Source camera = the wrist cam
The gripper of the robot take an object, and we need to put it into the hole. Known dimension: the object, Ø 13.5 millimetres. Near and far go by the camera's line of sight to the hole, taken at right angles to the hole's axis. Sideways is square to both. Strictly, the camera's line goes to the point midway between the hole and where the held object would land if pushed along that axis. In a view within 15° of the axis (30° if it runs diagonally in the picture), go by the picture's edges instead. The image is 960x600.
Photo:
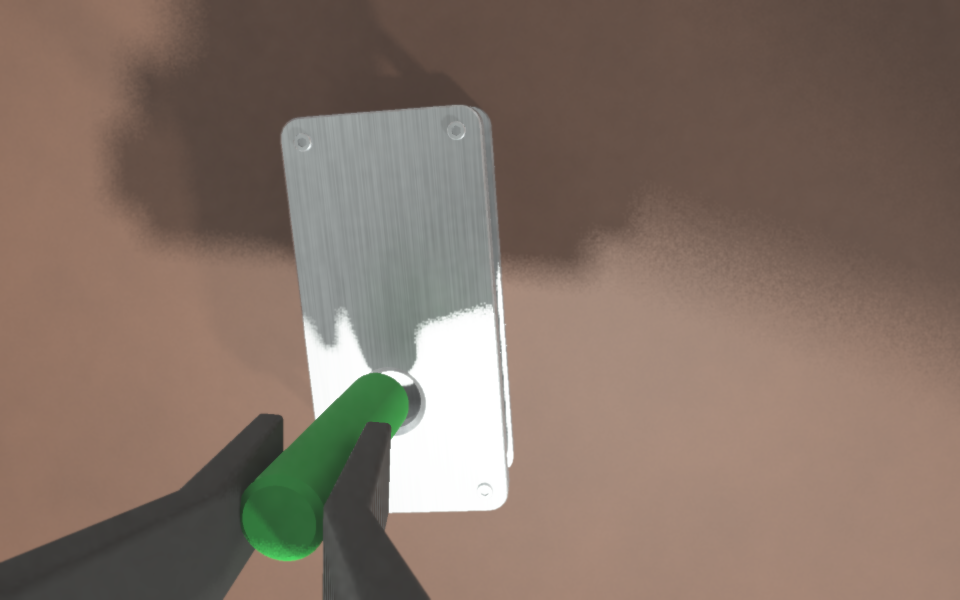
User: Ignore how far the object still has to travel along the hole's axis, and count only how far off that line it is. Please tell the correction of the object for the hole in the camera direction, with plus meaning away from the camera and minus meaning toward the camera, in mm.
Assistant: +7.3 mm
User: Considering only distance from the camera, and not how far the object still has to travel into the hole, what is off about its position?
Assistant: It is too close to the camera
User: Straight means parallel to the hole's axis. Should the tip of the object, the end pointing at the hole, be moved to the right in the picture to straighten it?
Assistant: No
